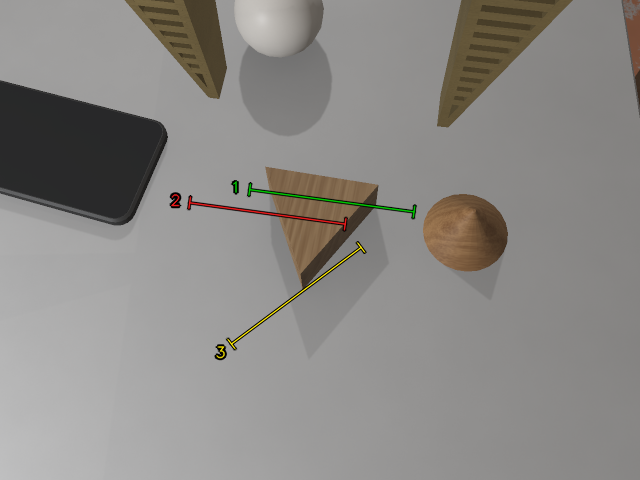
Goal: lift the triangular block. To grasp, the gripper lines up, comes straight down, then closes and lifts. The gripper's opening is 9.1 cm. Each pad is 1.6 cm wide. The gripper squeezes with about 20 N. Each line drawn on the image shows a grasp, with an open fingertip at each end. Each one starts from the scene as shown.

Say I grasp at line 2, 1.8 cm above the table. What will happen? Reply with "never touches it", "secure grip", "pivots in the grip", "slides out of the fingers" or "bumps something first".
bumps something first

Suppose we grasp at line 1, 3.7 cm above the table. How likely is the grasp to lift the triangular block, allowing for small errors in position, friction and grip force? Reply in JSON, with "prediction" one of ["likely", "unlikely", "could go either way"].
{"prediction": "unlikely"}

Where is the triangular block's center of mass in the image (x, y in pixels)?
(315, 217)
